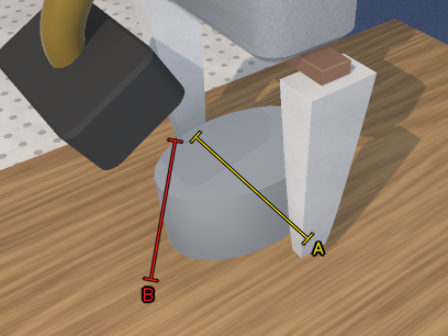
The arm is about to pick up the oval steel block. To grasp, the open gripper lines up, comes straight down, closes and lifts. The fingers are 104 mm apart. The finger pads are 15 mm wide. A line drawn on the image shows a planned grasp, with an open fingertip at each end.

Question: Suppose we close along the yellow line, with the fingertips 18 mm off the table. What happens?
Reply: It's held firmly, and lifts cleanly.
